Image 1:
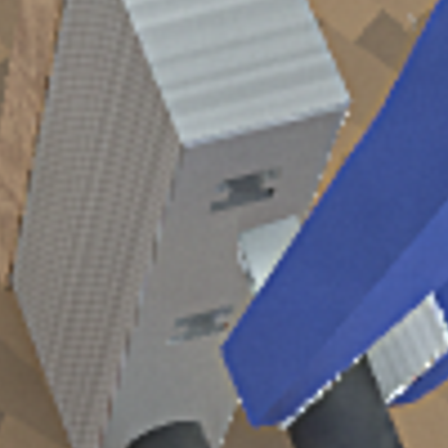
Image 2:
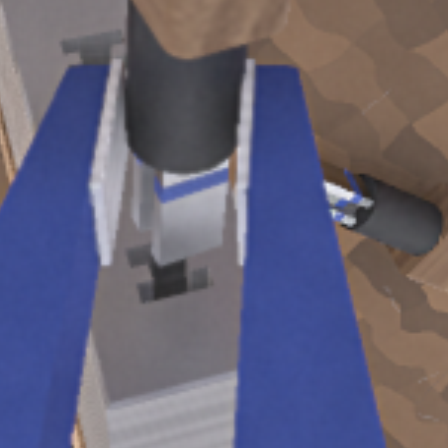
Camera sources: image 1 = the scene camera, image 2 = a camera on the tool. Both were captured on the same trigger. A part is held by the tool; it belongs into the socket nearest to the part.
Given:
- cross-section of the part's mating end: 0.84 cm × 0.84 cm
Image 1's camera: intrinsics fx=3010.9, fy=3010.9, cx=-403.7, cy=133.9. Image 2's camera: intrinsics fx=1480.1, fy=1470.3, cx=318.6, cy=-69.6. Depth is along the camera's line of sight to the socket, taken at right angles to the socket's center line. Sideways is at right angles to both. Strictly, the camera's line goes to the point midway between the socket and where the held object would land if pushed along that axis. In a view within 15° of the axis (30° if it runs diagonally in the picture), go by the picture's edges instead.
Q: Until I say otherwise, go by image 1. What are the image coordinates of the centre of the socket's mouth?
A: [245, 190]
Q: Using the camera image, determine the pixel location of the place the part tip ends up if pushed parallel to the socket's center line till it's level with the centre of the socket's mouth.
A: [244, 182]
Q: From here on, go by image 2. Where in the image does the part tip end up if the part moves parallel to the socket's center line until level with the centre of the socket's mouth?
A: [178, 281]
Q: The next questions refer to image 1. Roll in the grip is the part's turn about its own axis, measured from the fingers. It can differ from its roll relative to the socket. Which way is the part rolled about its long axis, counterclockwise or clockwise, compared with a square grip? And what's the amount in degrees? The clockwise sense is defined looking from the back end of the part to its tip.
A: counterclockwise, 28 deg
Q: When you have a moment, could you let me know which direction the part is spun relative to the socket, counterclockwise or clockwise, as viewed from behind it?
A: Counterclockwise
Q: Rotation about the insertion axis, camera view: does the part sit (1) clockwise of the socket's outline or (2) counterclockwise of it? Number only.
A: 2
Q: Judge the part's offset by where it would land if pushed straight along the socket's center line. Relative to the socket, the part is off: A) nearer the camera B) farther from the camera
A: A
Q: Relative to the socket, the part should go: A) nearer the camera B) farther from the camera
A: B
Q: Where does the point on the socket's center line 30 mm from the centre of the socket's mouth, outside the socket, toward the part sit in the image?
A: [323, 377]
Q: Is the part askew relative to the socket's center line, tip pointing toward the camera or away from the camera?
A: away
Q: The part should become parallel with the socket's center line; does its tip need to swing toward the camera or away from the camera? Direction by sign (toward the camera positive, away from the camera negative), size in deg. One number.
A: 5
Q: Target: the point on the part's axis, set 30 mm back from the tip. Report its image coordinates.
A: [339, 425]
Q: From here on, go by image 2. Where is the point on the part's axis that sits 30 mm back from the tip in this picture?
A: [186, 59]
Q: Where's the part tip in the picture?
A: [176, 233]
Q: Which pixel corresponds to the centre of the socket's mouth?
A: [169, 267]
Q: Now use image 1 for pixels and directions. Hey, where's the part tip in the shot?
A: [267, 237]
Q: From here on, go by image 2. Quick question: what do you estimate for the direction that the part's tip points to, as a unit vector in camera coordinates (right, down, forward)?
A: [-0.10, 0.78, 0.62]
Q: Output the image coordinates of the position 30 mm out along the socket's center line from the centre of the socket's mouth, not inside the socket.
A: [161, 95]
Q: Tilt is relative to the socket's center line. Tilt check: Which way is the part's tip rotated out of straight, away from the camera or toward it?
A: The tip is rotated 3° away from the camera.
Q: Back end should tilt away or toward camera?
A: away
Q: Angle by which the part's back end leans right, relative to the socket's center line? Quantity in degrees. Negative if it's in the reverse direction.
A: 4
